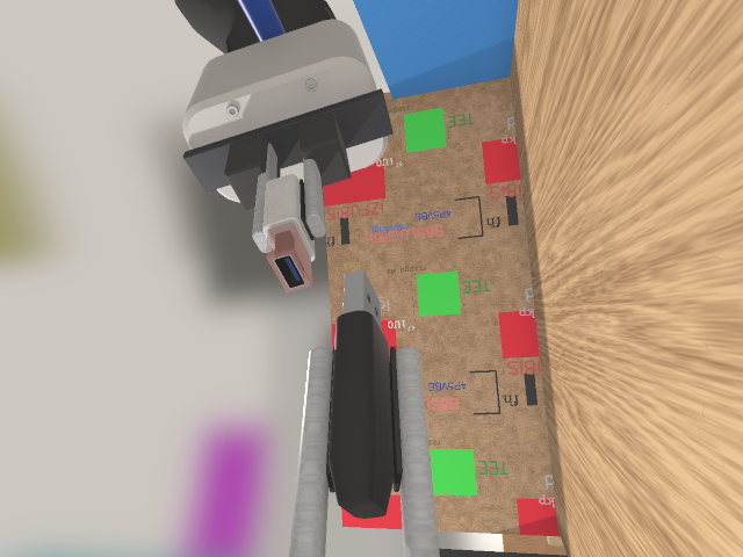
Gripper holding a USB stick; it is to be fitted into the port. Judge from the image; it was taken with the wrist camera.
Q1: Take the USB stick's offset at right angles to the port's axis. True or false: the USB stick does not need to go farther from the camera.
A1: False

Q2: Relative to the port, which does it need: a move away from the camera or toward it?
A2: away

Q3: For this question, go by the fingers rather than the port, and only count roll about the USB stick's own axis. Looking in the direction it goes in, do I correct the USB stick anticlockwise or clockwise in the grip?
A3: clockwise

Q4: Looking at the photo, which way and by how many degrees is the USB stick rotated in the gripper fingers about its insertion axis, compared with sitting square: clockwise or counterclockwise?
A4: counterclockwise, 19.4°

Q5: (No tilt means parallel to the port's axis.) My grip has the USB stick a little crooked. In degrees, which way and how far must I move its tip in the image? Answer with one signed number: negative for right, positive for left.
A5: 6.9°

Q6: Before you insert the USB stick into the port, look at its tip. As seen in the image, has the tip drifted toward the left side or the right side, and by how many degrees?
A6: The right side, 6.9 degrees

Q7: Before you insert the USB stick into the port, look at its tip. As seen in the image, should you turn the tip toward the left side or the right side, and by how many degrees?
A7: The left side, 6.9 degrees

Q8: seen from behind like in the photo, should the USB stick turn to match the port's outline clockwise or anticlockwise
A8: clockwise

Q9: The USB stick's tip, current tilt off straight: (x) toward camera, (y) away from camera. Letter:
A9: x

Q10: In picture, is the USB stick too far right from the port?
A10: Yes

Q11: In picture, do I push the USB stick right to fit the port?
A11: No
